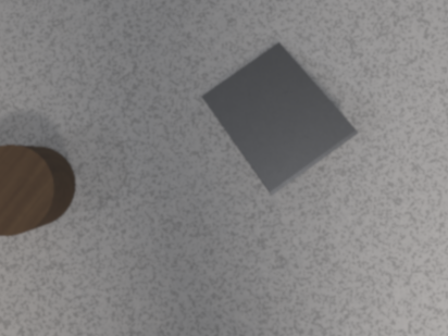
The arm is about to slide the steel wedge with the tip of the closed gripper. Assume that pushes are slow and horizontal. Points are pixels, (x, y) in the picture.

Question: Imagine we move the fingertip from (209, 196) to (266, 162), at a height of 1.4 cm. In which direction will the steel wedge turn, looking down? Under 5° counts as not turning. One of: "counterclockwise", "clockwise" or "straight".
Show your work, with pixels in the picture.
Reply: In the picture, it goes mostly right.
The center of mass is at (283, 126).
The push's line passes below the center of mass.
Pushing right, below the center of mass, turns it counterclockwise.
Answer: counterclockwise
